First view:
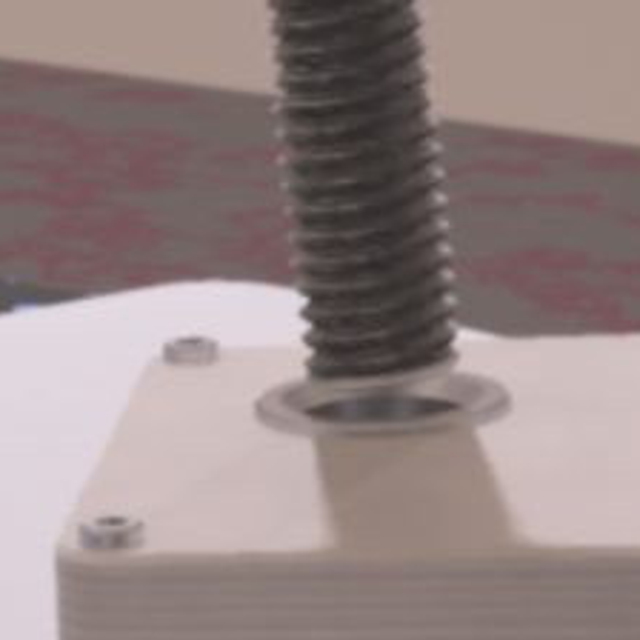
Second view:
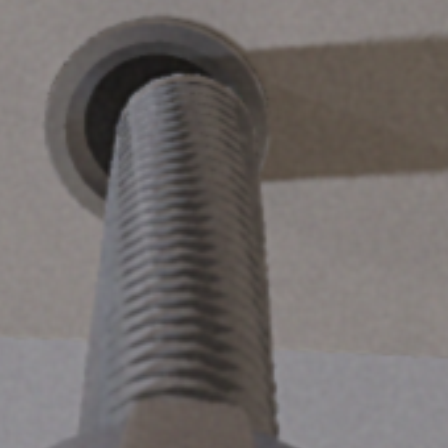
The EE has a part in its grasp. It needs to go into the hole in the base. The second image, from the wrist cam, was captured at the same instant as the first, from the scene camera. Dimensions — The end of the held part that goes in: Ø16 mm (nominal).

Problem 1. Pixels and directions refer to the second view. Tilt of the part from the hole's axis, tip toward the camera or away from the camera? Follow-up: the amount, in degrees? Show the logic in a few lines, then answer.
Tip at (186, 136)
50 mm back along its center line: (179, 382)
If it were straight, that would be at (184, 328)
The difference has a component of 55.5 px away from the camera
At about 11.16 px/mm, that's 55.5 / 11.16 = 5.0 mm
Its rear end leans asin(5.0 / 50) = 6° that way, so its tip points toward the camera
Answer: 6 degrees toward
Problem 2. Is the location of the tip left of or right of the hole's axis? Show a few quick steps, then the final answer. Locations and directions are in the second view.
Tip at (186, 136), hole at (157, 130)
Gap along the axis ≈ 3.1 mm
Pushed straight in, it lands at (186, 128)
Its miss has a component of 29.2 px right
Scale that way ≈ 8.84 px/mm
Offset = 29.2 / 8.84 = 3.3 mm
Answer: Right
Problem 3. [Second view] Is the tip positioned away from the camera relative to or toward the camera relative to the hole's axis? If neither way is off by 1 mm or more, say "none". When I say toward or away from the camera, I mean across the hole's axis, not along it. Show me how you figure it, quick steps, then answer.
The second view: tip at (186, 136), hole at (157, 130)
The first view: tip at (383, 372), hole at (381, 395)
Let g be the gap along the axis, d the offset away from the second view's camera, and s the offset to the right in the second view
s ≈ 3.3 mm
In the second view it looks 0.5 mm out along the axis: 0.31 g + 0.95 d - 0.03 s = 0.5
In the first view it looks 2.3 mm out along the axis: 0.97 g + 0.01 d - 0.23 s = 2.3
Solving: g = 3.2 mm, d = -0.4 mm
Answer: none
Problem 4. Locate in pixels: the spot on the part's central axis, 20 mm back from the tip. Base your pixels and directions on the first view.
(362, 176)
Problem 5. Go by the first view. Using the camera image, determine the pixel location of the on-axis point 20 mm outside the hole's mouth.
(380, 199)
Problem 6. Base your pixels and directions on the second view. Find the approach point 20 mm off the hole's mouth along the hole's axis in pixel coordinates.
(153, 191)
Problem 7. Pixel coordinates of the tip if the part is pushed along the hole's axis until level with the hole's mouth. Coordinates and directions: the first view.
(383, 402)
